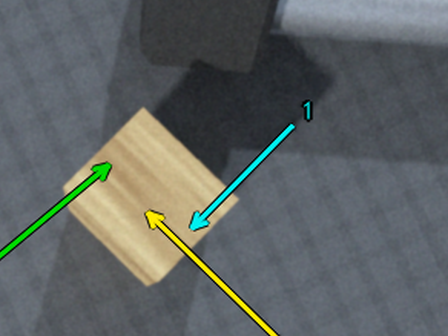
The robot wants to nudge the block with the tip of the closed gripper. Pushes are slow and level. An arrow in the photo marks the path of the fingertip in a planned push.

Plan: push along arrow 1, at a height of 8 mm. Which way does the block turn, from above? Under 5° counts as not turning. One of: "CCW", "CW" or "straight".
CW
